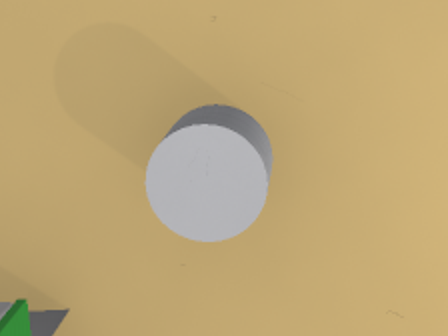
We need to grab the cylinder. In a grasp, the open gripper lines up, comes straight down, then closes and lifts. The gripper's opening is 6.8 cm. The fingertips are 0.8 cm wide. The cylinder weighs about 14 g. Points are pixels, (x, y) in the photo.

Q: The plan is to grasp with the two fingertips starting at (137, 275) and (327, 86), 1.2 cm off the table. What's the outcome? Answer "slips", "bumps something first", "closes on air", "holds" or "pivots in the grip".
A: holds
